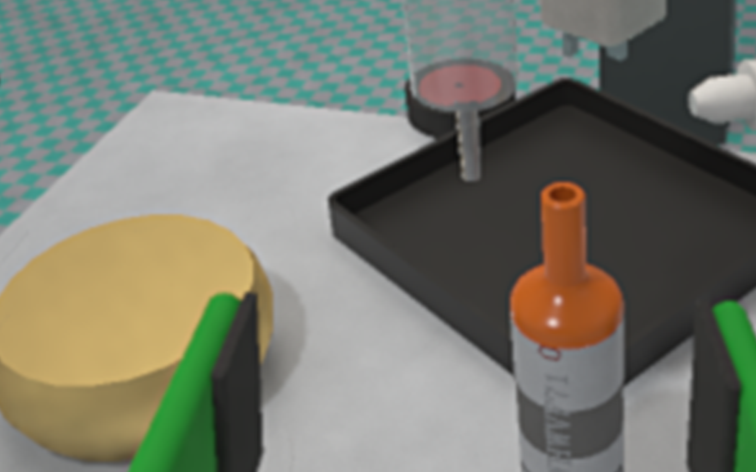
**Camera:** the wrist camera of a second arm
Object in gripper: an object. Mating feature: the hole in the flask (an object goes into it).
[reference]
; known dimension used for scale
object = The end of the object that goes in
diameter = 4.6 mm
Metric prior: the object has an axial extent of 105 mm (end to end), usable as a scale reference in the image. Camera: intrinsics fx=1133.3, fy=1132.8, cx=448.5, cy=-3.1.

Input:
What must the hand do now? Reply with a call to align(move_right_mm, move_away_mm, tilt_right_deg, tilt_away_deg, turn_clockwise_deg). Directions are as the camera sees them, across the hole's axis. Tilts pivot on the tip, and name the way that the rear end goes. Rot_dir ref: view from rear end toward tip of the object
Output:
align(19.2, -5.8, 0, 0, 0)
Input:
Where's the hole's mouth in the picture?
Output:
[562, 194]
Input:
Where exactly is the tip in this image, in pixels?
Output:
[472, 176]
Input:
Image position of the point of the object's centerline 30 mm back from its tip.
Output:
[463, 54]
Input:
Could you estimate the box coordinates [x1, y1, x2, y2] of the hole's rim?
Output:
[548, 186, 576, 202]
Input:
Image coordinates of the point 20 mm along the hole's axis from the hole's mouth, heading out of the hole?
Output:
[559, 113]
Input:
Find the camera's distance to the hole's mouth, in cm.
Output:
24.6 cm
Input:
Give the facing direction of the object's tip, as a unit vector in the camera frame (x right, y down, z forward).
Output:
[0.07, 0.90, 0.42]
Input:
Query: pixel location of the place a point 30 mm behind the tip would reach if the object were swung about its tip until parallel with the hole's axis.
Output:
[463, 54]
